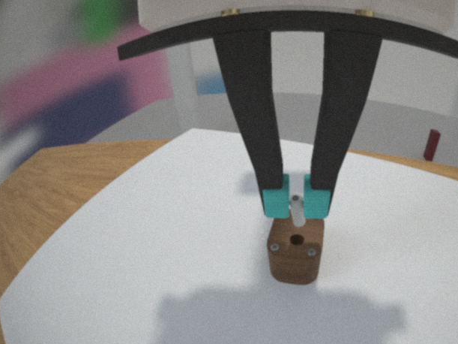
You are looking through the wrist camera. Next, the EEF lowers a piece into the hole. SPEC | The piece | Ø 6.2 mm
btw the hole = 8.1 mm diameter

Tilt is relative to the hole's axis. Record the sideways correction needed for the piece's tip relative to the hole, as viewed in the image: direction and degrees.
Left, 5.4°
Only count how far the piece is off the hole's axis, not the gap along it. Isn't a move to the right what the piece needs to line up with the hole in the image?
No
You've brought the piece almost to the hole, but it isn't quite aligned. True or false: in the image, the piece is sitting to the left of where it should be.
False
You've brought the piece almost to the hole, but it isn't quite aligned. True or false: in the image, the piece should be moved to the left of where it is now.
True
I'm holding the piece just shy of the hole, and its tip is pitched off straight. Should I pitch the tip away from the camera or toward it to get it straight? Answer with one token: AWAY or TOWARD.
TOWARD
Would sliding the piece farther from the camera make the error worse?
Yes
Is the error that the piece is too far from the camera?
Yes
